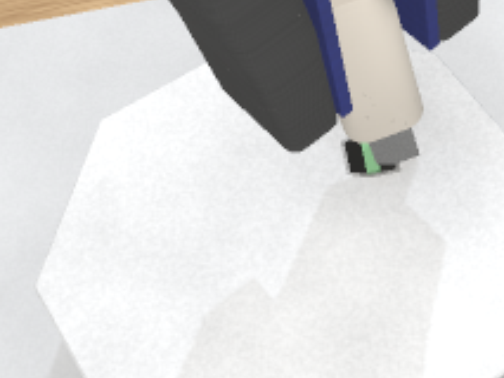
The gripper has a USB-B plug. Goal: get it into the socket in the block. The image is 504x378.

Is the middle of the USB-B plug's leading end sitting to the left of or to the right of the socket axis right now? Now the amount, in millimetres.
Right, 4.0 mm
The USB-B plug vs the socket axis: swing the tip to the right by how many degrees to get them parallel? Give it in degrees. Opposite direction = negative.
-6
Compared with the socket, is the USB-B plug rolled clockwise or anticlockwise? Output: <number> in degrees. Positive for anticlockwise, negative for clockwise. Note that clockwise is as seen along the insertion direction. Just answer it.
7
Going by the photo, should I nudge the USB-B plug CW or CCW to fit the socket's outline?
Nudge it 7° CW.
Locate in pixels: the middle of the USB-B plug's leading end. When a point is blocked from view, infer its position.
[392, 144]
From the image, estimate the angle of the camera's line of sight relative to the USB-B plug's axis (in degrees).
33 deg
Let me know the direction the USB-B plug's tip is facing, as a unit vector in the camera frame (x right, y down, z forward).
[0.13, 0.45, 0.89]
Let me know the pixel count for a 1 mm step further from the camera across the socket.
5.0
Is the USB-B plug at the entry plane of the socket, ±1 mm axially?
Yes
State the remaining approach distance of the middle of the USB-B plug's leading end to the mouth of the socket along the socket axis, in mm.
0.5 mm
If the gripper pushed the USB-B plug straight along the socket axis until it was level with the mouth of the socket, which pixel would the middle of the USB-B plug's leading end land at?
[392, 146]
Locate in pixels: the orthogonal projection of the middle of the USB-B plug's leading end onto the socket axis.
[369, 151]
